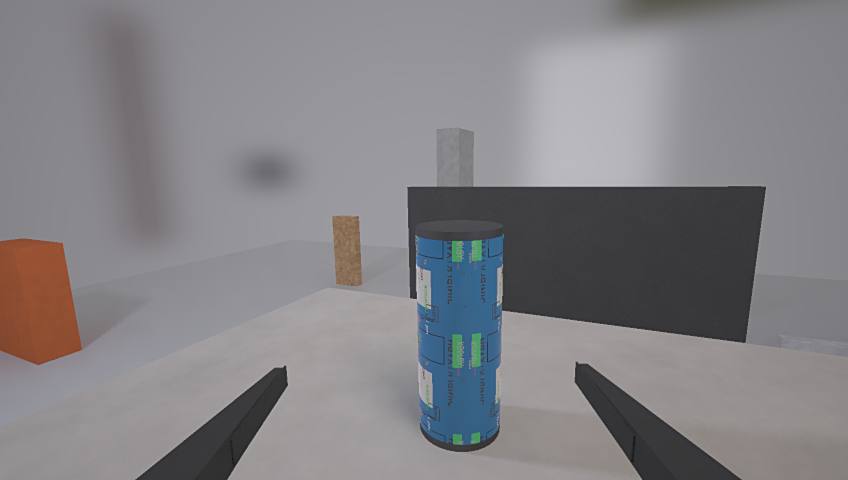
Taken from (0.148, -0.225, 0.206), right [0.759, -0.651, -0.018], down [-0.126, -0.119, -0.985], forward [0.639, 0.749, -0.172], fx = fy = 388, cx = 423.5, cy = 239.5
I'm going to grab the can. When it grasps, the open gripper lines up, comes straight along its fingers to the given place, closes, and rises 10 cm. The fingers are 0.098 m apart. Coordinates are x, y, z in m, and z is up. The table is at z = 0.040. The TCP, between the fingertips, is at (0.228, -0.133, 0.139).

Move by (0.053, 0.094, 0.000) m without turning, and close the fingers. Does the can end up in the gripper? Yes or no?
No
